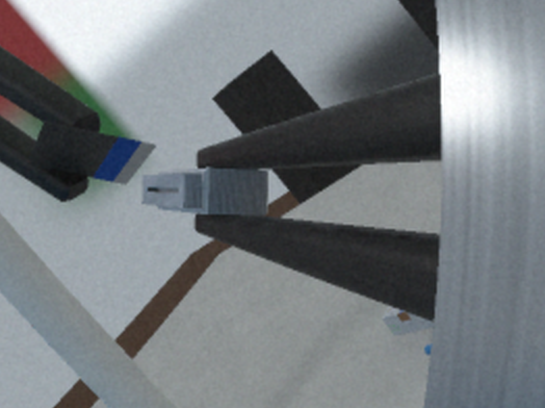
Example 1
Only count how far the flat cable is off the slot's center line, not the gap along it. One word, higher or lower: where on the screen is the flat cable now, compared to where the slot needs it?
higher
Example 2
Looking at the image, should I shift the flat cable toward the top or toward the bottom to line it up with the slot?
Shift it toward the bottom of the image.
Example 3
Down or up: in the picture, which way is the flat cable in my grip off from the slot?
up
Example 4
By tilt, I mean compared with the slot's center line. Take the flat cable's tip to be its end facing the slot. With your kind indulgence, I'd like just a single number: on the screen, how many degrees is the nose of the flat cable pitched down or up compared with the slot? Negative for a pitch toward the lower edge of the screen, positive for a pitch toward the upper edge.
-9.0°
